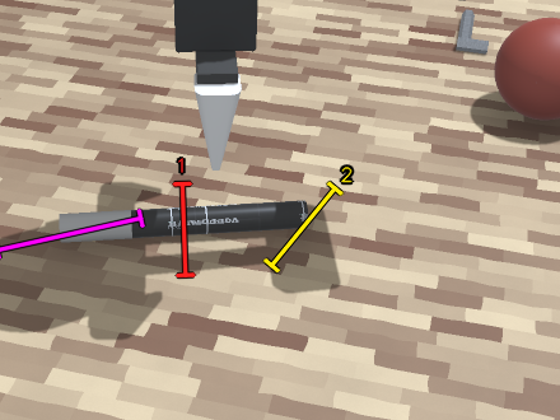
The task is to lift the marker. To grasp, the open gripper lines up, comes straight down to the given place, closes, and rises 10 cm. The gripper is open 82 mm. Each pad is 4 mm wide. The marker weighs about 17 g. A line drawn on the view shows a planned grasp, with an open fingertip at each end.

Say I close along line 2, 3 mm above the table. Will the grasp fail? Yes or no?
Yes
